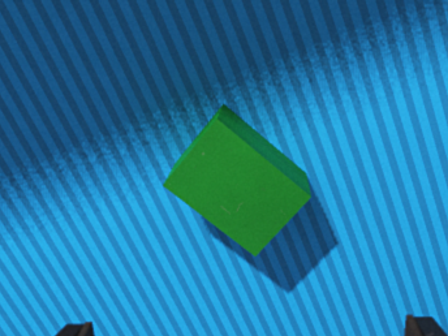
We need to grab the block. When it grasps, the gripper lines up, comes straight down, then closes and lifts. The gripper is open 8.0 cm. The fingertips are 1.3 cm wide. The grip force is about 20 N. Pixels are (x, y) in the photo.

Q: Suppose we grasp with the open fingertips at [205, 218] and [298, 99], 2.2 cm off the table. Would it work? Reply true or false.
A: true
